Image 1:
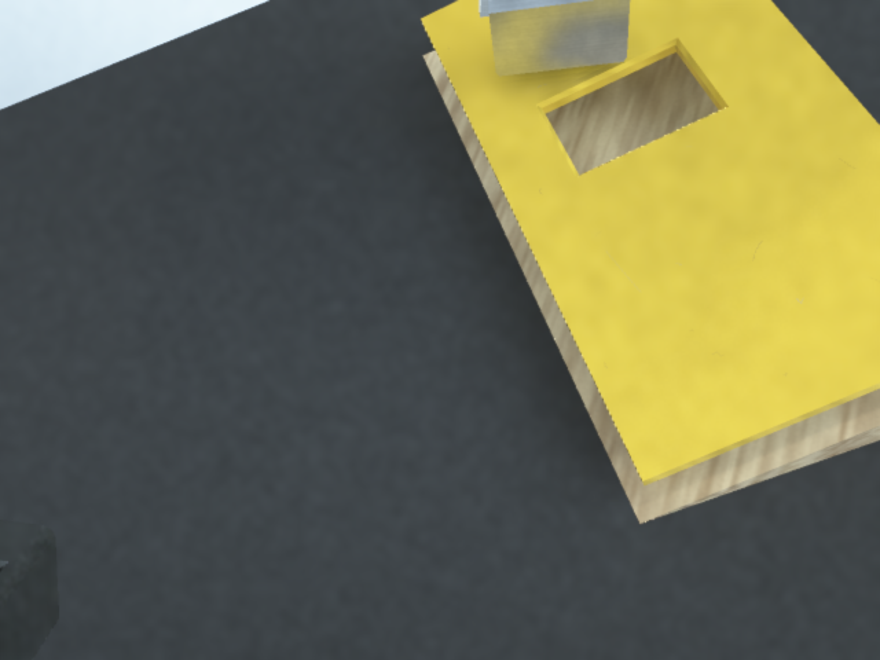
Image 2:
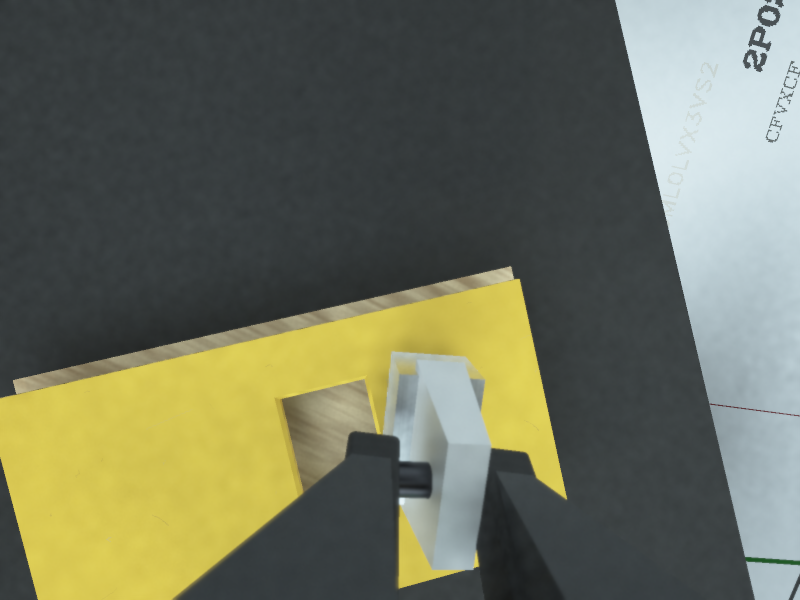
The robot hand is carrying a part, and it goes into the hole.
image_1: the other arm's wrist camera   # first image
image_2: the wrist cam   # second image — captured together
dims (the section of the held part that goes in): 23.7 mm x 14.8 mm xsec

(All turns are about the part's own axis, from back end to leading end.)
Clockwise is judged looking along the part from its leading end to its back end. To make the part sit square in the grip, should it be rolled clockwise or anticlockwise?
Anticlockwise
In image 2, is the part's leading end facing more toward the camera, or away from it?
Away
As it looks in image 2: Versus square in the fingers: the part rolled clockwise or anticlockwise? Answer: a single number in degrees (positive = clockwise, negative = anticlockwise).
-2
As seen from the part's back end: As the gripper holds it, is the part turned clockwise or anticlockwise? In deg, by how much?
Anticlockwise, 2 degrees
